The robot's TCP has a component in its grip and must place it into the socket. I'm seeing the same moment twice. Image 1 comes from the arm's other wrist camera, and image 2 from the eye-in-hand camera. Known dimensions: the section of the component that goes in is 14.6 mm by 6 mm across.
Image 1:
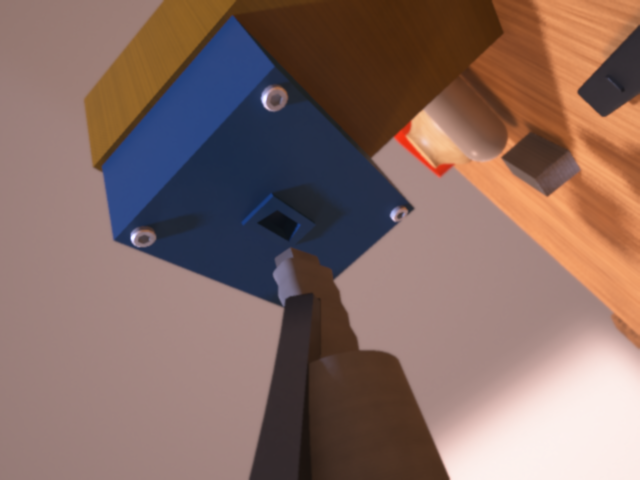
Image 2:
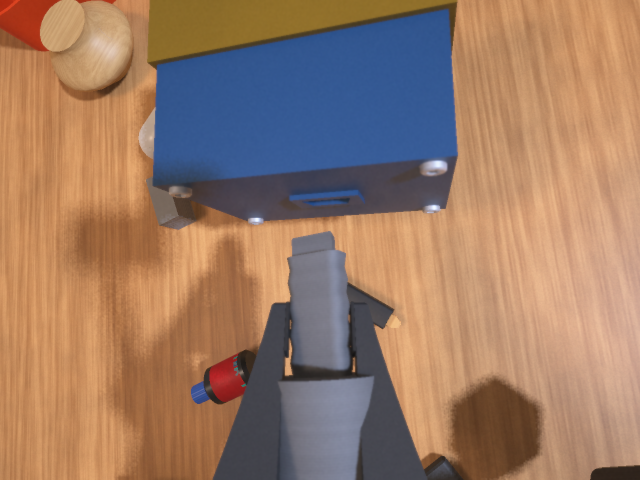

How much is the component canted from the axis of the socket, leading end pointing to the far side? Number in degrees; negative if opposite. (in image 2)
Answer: +8
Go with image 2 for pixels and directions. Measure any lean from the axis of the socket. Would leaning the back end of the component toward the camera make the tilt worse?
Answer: Yes
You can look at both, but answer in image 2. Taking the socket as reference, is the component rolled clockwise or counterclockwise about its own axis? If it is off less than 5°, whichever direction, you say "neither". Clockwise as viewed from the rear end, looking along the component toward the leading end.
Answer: Counterclockwise
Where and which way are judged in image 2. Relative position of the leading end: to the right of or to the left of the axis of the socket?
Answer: Left
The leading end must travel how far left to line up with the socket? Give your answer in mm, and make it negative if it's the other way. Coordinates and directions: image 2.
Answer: -4.4
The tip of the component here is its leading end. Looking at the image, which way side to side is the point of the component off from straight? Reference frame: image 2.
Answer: Left
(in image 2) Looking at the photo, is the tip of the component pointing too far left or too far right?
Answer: It's pointing too far left.
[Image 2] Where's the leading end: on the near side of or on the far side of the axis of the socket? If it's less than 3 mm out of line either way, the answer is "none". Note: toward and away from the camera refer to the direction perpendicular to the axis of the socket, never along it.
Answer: none
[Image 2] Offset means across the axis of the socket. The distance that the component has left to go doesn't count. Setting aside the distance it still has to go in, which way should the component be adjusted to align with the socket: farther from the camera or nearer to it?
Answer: Farther
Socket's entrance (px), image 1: (281, 225)
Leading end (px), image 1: (298, 257)
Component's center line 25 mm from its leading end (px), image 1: (319, 323)
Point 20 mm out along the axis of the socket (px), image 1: (304, 268)
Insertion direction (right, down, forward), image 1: [-0.40, -0.66, 0.64]
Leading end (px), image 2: (315, 236)
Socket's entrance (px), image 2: (328, 202)
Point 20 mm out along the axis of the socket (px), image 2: (329, 262)
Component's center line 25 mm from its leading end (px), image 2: (319, 314)
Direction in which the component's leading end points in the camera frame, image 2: [-0.05, -0.96, 0.26]
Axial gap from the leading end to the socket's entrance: 11.5 mm
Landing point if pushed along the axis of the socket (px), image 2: (314, 202)
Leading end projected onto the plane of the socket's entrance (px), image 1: (285, 233)
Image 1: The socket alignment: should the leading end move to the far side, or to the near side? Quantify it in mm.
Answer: Near side, 4.5 mm
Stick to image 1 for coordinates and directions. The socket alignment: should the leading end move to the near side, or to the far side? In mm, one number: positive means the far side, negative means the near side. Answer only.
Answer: -4.5
